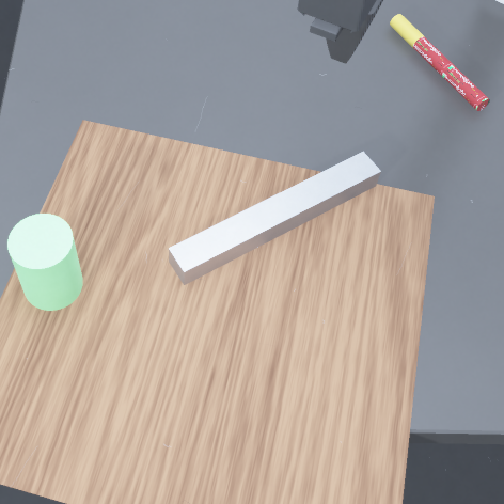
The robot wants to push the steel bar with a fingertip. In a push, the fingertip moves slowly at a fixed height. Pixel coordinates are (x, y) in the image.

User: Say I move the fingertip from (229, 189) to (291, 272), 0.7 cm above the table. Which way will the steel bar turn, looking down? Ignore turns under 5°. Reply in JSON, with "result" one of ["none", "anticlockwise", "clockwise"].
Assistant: {"result": "anticlockwise"}
